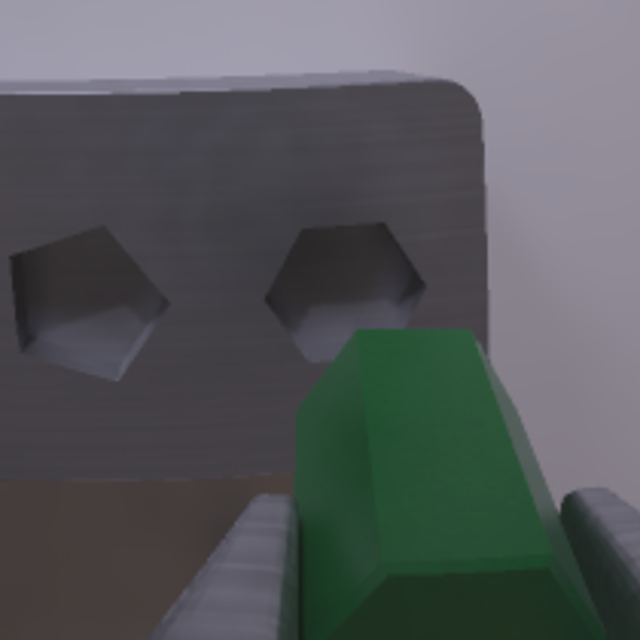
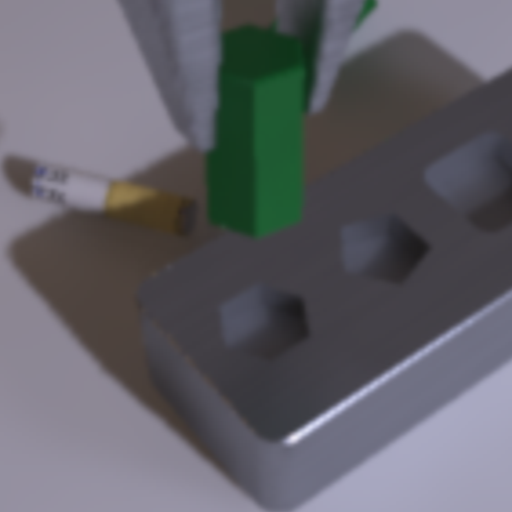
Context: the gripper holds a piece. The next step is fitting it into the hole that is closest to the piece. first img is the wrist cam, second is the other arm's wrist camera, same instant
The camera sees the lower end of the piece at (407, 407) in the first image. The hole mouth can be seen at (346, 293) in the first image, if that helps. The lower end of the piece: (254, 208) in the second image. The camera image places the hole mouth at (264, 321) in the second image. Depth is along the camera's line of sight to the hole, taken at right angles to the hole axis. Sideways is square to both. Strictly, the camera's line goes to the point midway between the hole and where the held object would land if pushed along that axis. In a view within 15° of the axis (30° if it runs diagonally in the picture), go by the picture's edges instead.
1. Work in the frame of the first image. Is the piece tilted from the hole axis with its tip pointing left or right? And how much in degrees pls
right, 10 degrees

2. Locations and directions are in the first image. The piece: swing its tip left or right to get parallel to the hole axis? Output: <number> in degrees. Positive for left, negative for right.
10

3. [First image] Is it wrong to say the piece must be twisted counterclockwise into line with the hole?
No

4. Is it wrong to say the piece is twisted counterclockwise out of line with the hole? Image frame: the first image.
Yes

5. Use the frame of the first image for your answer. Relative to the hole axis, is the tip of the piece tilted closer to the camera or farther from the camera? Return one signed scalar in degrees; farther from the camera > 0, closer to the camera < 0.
-5

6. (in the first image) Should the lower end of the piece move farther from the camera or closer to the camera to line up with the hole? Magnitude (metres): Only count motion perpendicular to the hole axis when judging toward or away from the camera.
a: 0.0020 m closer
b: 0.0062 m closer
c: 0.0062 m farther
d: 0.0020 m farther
a

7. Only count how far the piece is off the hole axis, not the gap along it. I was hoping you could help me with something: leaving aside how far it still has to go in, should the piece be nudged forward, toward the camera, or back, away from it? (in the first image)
forward

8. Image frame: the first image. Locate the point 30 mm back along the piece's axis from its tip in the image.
(446, 610)

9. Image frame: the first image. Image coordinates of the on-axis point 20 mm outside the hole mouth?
(373, 339)

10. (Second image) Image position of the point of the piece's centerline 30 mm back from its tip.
(251, 77)

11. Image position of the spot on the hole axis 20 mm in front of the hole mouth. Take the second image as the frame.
(262, 265)

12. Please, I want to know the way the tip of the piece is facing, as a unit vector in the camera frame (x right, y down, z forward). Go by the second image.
[-0.04, 0.68, 0.73]

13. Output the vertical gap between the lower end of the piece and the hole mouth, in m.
0.0364 m

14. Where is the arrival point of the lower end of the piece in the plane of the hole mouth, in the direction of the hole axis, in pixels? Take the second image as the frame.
(258, 315)

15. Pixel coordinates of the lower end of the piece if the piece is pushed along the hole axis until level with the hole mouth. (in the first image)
(348, 308)
